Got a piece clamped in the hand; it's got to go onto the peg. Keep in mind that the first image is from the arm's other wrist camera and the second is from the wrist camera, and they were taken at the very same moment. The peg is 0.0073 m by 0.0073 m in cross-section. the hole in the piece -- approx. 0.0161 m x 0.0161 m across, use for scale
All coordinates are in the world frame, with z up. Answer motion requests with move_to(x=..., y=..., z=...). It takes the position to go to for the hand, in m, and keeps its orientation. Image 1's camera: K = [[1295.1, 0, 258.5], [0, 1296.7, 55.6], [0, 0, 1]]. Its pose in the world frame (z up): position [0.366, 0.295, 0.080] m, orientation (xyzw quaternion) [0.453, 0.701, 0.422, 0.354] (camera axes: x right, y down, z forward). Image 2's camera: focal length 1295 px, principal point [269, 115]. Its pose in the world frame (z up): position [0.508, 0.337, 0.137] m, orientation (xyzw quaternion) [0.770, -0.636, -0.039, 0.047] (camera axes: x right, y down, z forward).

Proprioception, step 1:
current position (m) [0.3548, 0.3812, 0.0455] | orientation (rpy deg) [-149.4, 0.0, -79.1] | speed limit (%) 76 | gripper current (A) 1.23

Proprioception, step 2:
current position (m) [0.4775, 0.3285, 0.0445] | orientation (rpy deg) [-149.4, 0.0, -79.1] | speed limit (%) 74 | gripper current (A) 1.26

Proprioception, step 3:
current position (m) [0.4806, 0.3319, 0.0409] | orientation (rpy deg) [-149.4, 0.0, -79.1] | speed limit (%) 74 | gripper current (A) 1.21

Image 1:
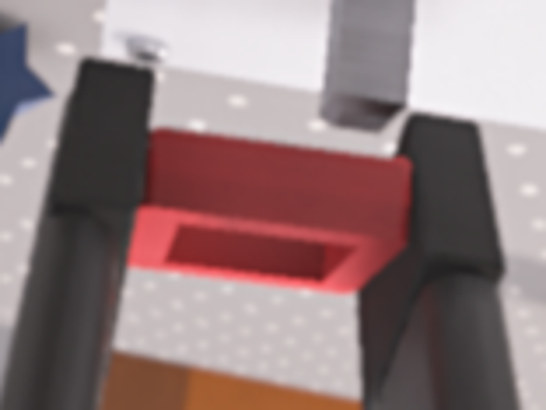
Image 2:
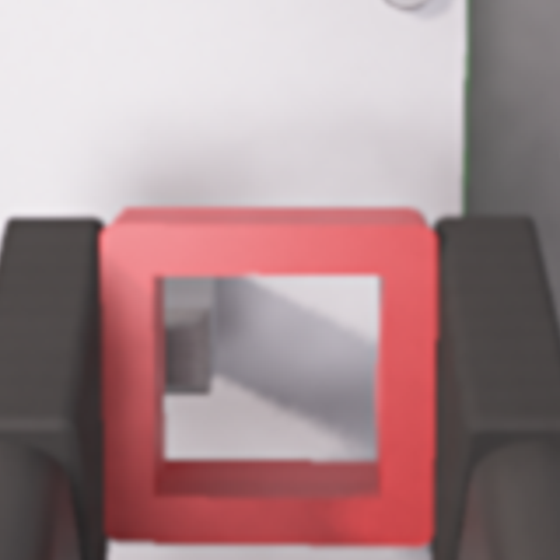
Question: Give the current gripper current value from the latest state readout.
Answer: 1.21 A

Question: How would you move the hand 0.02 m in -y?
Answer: move_to(x=0.4806, y=0.3119, z=0.0409)

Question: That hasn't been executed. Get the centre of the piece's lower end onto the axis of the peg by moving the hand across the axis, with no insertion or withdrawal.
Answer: move_to(x=0.4770, y=0.3400, z=0.0409)
